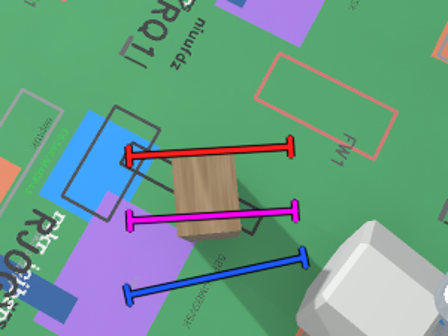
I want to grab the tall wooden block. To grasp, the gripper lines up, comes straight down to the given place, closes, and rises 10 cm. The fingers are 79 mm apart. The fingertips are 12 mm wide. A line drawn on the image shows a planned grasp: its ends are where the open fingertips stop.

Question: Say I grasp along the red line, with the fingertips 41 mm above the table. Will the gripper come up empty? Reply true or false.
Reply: true
